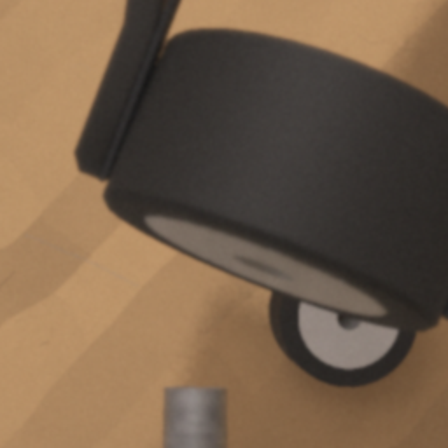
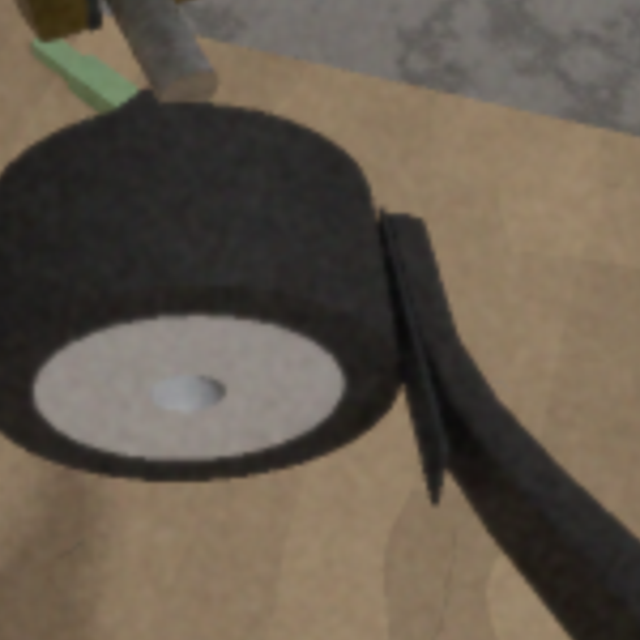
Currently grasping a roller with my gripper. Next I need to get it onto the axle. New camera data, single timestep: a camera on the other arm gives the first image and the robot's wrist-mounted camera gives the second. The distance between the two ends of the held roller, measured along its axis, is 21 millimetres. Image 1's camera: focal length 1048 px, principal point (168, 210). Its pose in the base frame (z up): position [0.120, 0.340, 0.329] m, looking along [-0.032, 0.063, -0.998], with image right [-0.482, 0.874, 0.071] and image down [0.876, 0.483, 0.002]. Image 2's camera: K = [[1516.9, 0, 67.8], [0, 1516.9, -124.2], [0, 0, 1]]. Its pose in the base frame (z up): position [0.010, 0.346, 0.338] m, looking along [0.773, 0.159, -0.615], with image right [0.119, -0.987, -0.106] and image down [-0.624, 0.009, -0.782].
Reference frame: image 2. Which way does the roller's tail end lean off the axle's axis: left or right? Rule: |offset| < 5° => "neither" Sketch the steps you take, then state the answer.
Leading end at (177, 213)
20 mm back along its center line: (187, 386)
If it were straight, that would be at (258, 371)
The difference has a component of 69.4 px left
At about 9.99 px/mm, that's 69.4 / 9.99 = 6.9 mm
Its tail end leans asin(6.9 / 20) = 20° that way, so its leading end points right
=> left
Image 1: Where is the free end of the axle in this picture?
(195, 387)
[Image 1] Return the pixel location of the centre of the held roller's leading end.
(263, 268)
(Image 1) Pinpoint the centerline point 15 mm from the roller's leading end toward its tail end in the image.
(308, 154)
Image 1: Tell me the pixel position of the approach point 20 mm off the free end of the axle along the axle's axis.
(198, 218)
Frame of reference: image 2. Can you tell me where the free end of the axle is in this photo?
(189, 92)
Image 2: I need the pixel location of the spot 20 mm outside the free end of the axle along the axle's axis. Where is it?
(266, 230)
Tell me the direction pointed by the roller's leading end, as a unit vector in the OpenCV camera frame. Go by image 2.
[0.00, -0.71, 0.70]
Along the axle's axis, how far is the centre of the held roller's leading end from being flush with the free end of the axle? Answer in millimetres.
14.2 mm
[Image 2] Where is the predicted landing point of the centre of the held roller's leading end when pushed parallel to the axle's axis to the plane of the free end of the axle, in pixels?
(127, 115)
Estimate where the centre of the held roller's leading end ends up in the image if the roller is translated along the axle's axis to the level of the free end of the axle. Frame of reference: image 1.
(262, 388)
